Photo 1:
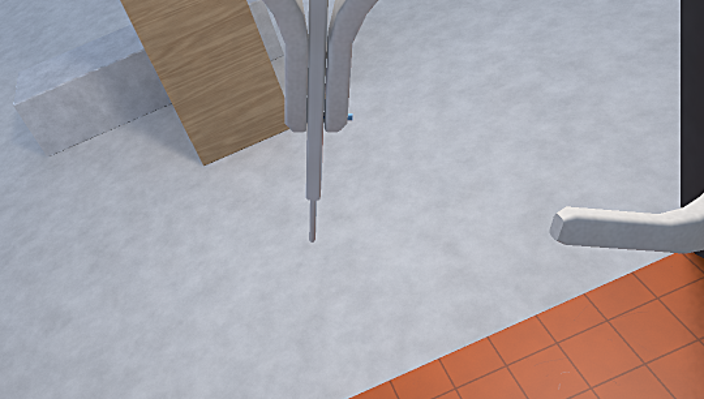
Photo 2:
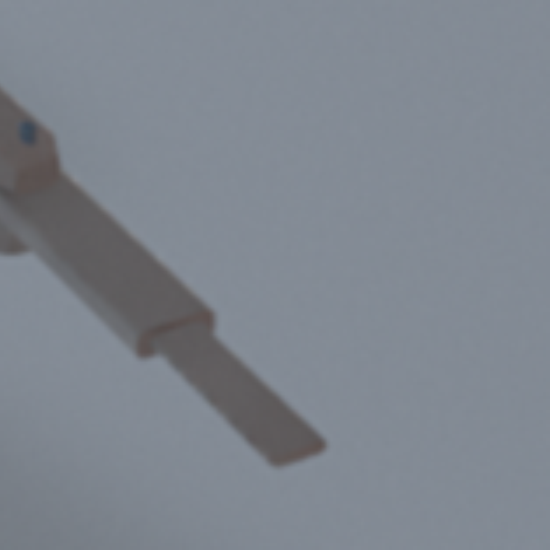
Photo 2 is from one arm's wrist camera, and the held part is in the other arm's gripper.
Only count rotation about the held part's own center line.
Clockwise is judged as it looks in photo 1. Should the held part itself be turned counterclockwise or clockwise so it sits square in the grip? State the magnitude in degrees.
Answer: 5.7° counterclockwise

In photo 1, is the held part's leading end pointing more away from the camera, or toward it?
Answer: Away
